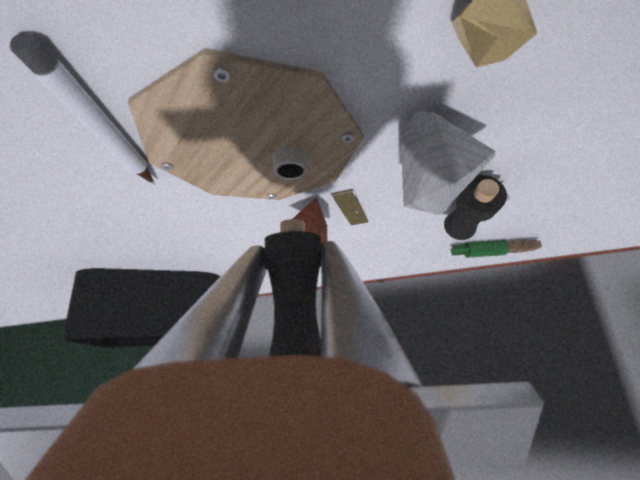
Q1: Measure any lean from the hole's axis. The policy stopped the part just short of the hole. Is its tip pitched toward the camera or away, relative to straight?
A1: Its tip is pitched toward the camera.

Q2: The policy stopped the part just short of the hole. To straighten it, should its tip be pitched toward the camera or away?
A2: Its tip should be pitched away from the camera.

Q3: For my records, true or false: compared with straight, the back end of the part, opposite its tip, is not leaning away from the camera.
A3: False
